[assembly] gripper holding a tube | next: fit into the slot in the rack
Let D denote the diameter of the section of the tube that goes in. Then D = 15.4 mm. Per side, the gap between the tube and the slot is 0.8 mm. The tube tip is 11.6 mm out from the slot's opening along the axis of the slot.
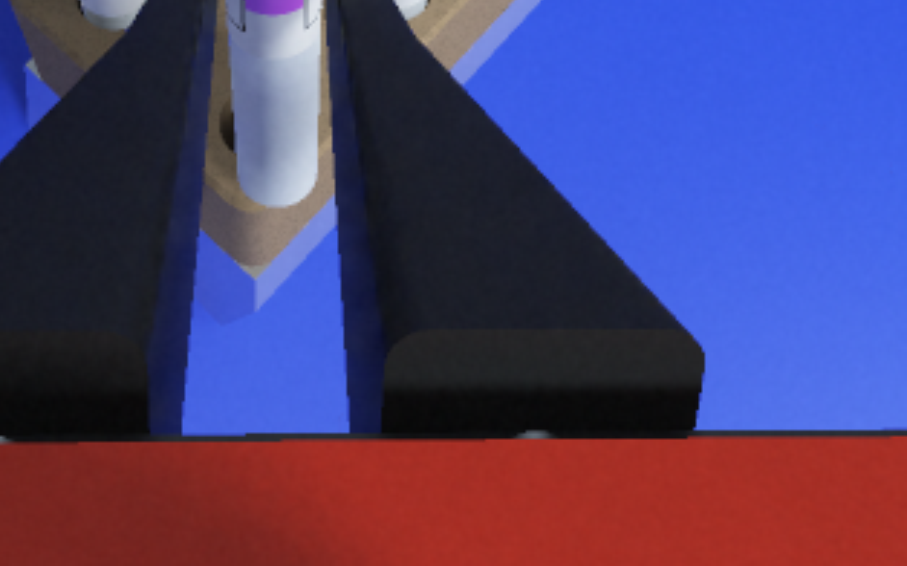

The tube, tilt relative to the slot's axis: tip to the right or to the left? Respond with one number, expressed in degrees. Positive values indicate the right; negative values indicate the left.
1.2
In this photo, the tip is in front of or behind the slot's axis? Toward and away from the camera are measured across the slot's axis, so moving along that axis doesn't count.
in front
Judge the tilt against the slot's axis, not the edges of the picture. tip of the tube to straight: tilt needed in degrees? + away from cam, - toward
+12.2°
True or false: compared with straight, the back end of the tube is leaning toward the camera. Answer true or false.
false
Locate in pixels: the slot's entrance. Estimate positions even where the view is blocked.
(260, 121)
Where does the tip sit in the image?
(277, 174)
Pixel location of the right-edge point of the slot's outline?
(301, 122)
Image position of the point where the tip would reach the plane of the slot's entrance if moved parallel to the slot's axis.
(276, 191)
